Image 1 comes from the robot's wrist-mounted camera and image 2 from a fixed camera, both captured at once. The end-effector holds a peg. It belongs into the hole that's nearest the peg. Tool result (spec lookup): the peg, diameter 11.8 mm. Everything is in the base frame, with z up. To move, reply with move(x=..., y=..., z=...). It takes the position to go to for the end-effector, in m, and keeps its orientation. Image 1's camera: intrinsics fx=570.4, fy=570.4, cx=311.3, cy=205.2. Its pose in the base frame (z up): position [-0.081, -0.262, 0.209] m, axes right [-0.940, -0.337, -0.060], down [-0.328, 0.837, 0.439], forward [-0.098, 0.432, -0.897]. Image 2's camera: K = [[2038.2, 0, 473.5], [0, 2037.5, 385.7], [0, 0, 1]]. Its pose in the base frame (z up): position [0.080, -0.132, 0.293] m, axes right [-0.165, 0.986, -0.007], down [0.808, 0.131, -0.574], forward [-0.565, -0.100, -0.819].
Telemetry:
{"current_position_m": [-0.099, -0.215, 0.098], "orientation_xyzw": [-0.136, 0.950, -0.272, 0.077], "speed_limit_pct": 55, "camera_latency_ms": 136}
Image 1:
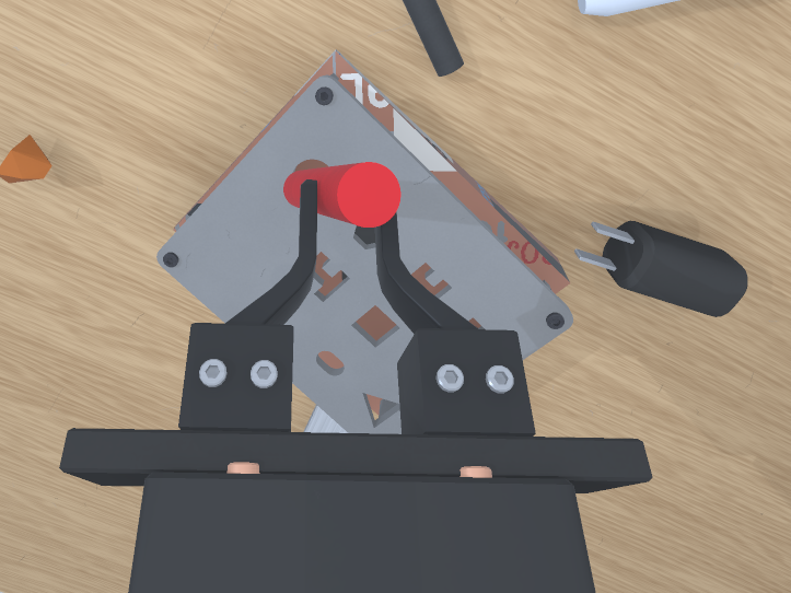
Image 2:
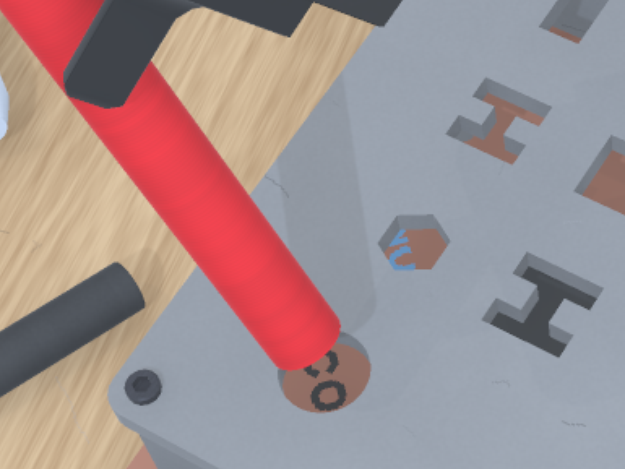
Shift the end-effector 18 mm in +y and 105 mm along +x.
move(x=0.006, y=-0.197, z=0.098)

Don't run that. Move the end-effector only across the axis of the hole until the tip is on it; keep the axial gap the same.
move(x=-0.100, y=-0.214, z=0.098)

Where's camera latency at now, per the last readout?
136 ms
